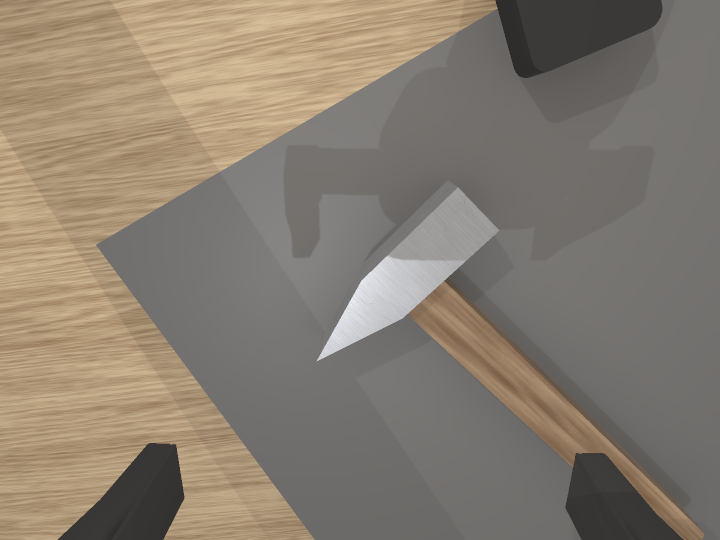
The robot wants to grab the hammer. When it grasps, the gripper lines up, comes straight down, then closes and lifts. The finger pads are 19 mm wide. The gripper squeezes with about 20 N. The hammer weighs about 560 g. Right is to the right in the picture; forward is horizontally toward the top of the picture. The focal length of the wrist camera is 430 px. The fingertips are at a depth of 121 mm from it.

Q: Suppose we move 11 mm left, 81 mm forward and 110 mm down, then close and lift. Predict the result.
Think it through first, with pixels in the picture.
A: Open fingertips: [235, 155] and [469, 156]
Their height above the table: 11 mm
Way in: clear.
Between the pads: nothing. They close 2 mm to the side of it.
Answer: The fingers miss it, and close on air.

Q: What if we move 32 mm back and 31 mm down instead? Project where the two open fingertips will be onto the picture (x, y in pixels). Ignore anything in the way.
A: [226, 476] and [520, 483]

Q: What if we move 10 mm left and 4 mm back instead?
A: [148, 482] and [531, 491]

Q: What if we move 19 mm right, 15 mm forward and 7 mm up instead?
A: [235, 444] and [667, 454]

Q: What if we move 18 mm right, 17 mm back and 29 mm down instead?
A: [271, 451] and [579, 458]
